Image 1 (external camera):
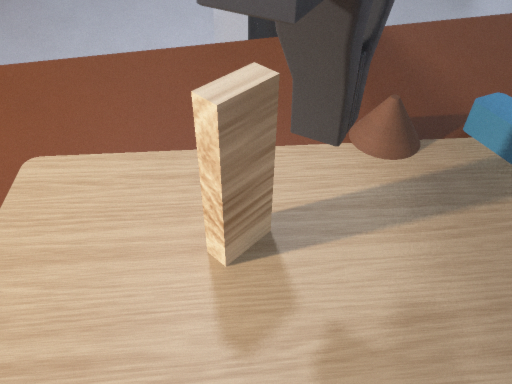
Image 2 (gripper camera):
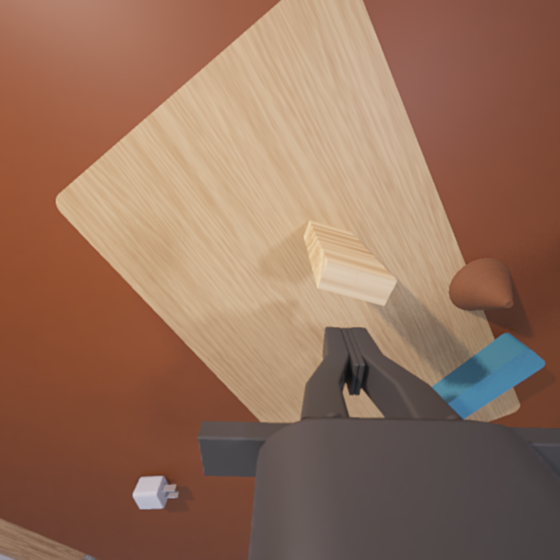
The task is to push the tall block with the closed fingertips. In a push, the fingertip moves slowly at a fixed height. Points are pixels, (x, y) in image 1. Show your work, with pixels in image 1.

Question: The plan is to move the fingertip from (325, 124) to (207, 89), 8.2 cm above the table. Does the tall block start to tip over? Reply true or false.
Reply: Center of mass: (238, 174)
The push is 8.2 cm up, and the edge of the base is 0.7 cm past the center of mass.
Tipping takes table friction over about 0.1, and most tables have more.
Answer: true
